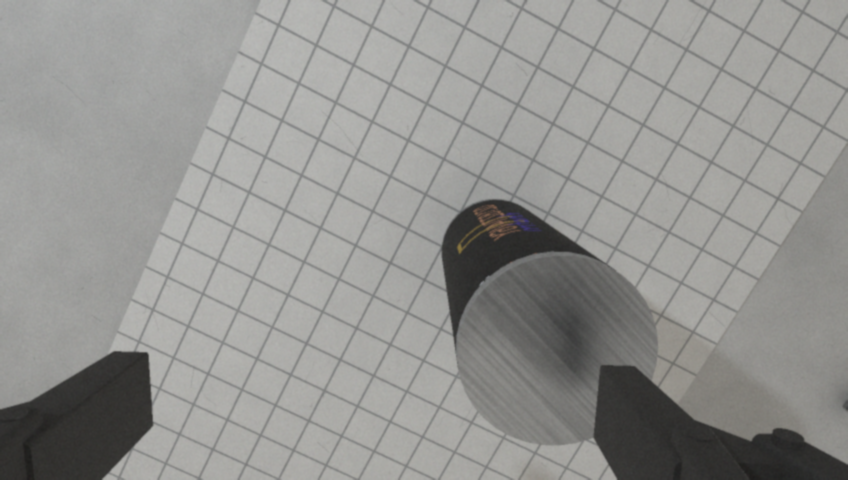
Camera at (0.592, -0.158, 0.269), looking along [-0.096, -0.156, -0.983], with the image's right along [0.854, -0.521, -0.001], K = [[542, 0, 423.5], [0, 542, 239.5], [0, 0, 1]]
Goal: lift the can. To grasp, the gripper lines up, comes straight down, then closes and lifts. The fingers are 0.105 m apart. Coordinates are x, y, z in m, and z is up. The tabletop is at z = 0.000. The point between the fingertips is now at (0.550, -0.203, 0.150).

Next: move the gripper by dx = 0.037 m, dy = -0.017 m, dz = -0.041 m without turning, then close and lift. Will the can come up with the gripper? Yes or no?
Yes

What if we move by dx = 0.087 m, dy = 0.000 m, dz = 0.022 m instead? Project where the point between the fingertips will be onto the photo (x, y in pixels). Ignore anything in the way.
(771, 219)

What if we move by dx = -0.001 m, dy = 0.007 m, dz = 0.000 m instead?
(354, 373)

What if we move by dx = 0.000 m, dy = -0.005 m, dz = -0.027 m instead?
(392, 367)

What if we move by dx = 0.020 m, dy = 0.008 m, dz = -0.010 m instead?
(429, 312)
